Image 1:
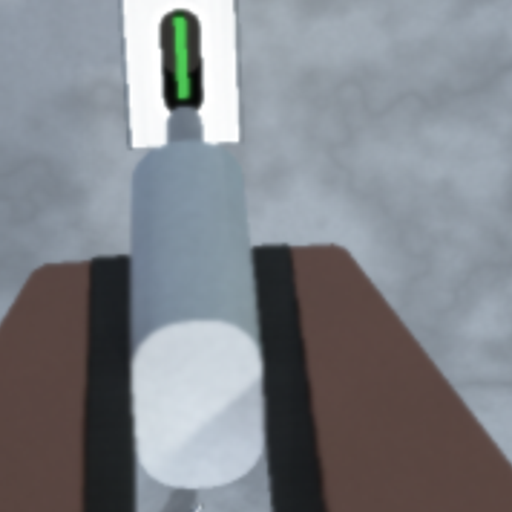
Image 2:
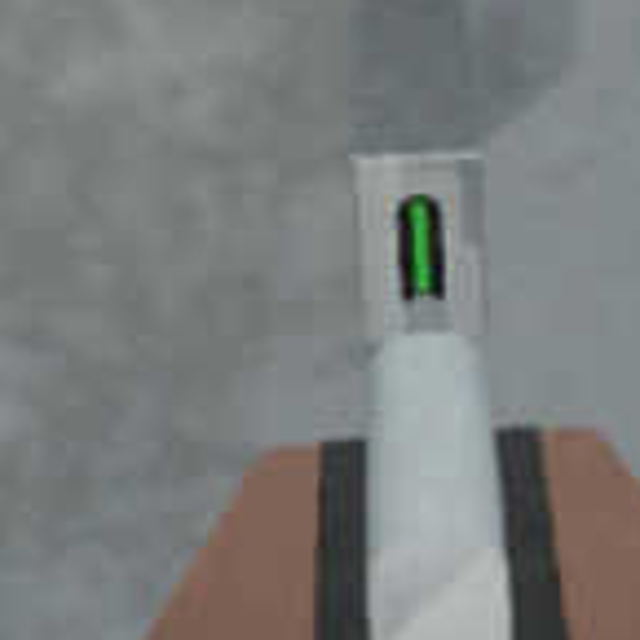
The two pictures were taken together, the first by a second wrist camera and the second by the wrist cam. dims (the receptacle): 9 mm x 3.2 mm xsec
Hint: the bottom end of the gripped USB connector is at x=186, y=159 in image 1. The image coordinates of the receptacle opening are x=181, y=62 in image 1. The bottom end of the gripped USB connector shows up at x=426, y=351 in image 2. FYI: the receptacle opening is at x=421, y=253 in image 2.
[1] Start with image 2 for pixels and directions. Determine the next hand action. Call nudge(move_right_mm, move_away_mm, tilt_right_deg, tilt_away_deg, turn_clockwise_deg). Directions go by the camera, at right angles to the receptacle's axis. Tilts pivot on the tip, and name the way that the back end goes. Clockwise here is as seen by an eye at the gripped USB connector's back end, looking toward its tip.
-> nudge(0.0, 0.2, 0, 0, 0)
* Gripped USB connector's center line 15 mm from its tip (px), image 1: x=192, y=281
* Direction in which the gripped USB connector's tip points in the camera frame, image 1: [-0.15, -0.41, 0.90]
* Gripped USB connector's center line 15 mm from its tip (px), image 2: x=433, y=484
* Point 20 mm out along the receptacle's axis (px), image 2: x=429, y=403
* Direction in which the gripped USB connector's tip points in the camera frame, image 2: [-0.15, -0.41, 0.90]
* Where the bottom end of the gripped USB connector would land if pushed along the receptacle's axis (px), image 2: x=421, y=250
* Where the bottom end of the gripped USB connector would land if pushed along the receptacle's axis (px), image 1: x=181, y=65
